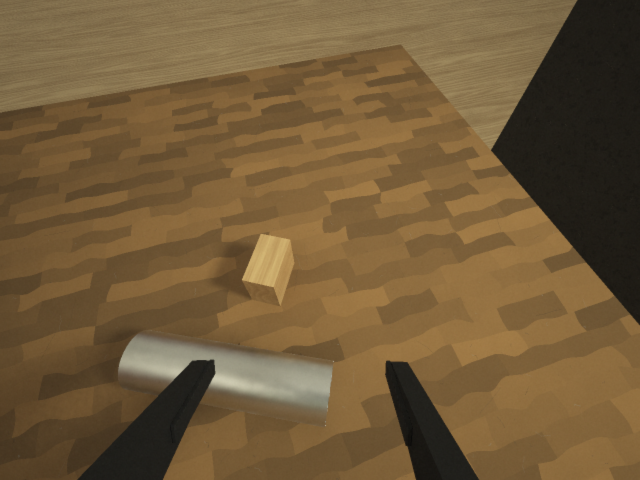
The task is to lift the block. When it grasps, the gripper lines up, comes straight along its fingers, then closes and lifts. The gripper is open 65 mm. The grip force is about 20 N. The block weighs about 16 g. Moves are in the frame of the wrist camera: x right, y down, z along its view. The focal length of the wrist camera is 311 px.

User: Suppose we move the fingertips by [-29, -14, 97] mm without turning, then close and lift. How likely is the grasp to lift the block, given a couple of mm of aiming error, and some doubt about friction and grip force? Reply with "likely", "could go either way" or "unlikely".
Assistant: likely

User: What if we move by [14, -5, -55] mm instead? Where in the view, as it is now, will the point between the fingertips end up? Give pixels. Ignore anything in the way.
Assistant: [350, 451]

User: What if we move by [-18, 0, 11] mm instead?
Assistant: [257, 356]

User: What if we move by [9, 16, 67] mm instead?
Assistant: [321, 347]

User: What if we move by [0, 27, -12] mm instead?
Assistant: [297, 459]
